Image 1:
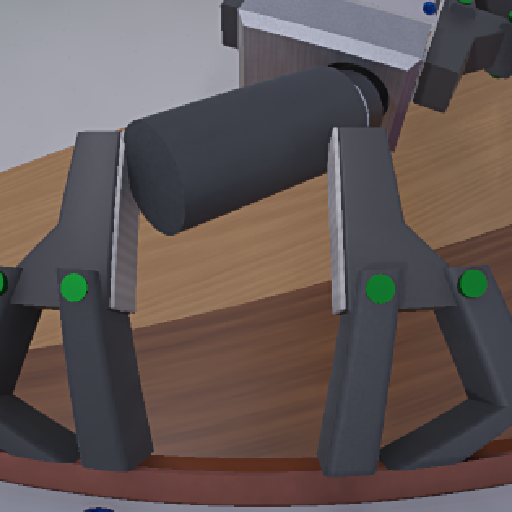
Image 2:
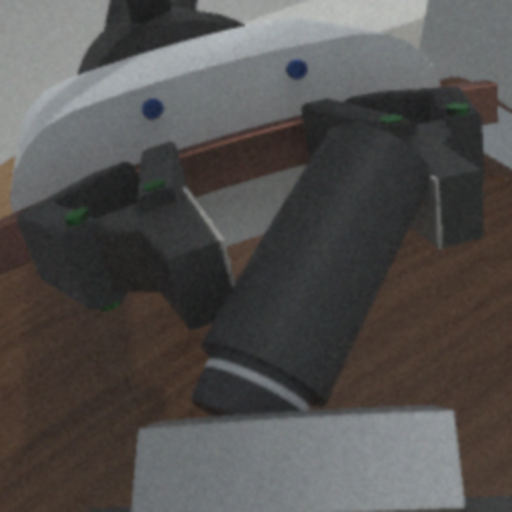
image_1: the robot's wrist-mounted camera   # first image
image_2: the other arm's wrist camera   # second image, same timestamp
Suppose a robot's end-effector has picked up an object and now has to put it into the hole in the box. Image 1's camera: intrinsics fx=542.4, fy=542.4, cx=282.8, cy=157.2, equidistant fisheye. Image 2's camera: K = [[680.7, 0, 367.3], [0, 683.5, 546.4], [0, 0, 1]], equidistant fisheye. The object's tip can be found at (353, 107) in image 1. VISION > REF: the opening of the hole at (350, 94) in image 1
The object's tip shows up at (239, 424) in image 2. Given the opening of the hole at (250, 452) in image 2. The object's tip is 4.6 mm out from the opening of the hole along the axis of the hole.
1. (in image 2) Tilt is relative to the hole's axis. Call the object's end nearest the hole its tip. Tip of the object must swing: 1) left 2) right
2
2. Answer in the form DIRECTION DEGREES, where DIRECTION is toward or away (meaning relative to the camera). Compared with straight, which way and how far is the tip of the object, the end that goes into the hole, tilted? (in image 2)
away 22
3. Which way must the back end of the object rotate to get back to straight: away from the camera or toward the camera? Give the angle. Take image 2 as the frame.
Away from the camera, 22°
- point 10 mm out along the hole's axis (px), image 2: (251, 395)
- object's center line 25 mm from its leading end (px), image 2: (309, 284)
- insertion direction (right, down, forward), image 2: [0.05, 0.95, -0.32]
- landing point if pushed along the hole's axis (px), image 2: (238, 450)
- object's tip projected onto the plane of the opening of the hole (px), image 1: (358, 94)
